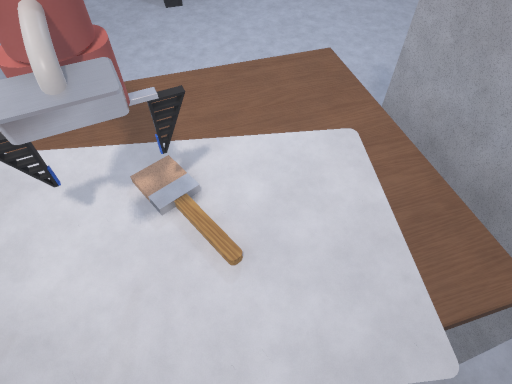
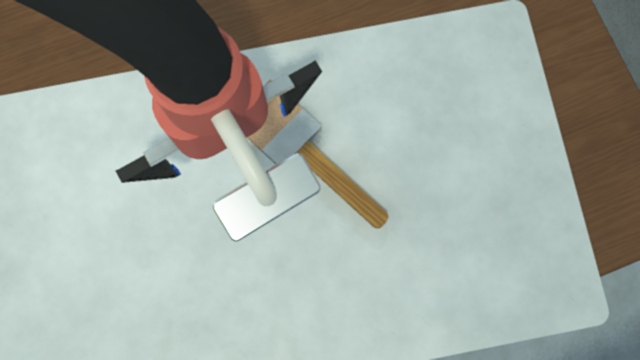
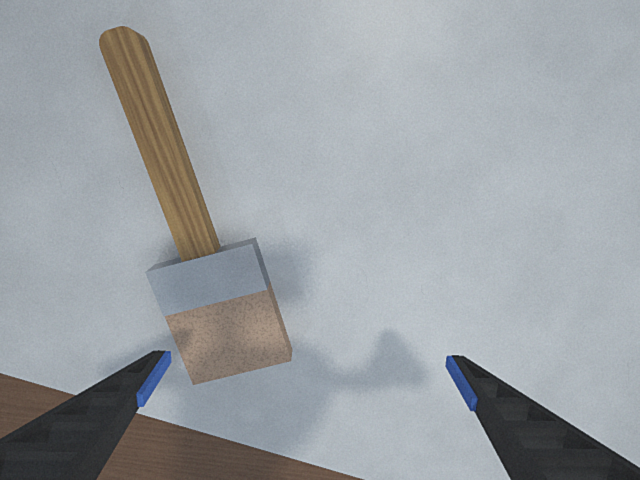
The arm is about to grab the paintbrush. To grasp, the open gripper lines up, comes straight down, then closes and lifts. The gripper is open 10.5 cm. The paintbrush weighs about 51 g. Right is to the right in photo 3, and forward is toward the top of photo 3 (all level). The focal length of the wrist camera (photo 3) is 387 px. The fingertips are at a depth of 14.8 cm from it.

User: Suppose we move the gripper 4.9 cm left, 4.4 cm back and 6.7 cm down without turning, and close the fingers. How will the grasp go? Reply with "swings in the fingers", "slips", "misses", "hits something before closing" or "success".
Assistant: slips

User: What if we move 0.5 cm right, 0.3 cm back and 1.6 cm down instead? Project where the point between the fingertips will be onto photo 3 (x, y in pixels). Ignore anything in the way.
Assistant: [322, 344]

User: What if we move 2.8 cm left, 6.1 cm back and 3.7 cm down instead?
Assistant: [257, 423]

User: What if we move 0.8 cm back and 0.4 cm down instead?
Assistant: [309, 370]

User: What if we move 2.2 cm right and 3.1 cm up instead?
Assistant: [379, 414]

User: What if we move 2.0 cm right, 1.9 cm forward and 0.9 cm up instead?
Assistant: [366, 323]

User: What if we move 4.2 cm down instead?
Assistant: [310, 309]
